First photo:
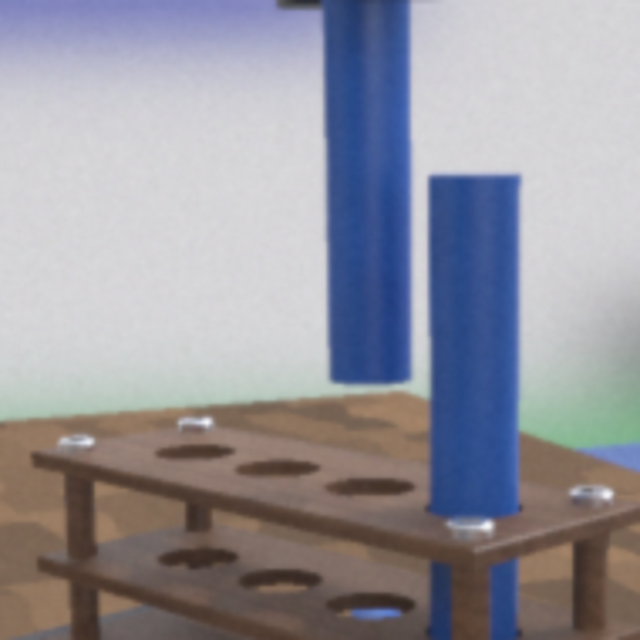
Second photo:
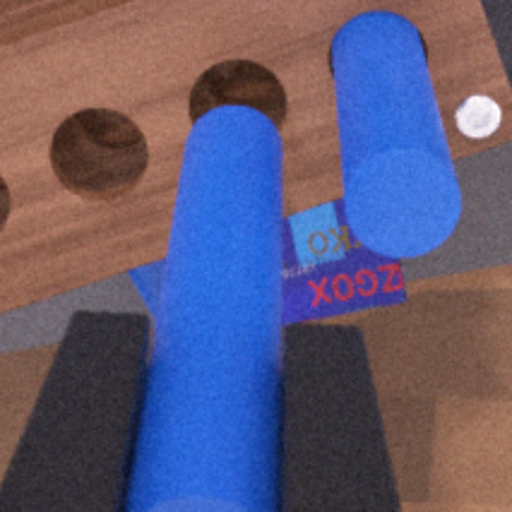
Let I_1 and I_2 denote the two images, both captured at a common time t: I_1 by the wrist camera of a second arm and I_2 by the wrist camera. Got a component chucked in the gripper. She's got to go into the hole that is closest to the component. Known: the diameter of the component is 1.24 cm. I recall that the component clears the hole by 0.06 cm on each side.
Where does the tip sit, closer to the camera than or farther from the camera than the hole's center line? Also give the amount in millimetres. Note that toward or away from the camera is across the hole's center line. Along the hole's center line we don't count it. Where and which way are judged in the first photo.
0.0 mm
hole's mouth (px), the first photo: [369, 487]
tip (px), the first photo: [370, 379]
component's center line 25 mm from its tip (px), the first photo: [368, 205]
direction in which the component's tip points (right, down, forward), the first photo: [0.01, 0.98, 0.20]
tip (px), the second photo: [234, 151]
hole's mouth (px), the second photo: [237, 106]
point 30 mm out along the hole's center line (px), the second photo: [229, 201]
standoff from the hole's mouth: 16.0 mm
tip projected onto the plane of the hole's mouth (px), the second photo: [238, 104]
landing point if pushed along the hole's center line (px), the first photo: [371, 487]
